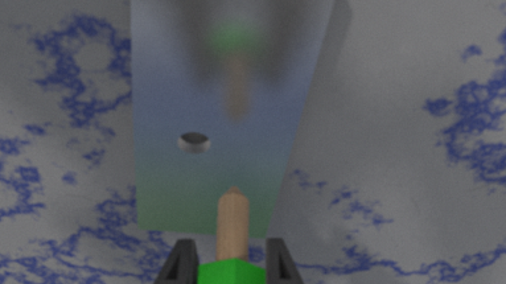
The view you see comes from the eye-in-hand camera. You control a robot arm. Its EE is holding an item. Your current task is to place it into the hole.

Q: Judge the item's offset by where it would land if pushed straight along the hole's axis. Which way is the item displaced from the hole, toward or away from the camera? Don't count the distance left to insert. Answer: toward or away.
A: away
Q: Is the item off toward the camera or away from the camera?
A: away from the camera
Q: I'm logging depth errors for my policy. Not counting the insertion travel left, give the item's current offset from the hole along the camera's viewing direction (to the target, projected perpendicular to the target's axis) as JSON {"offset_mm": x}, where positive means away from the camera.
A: {"offset_mm": 3.3}
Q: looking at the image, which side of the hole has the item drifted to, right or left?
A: right
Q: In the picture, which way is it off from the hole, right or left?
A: right
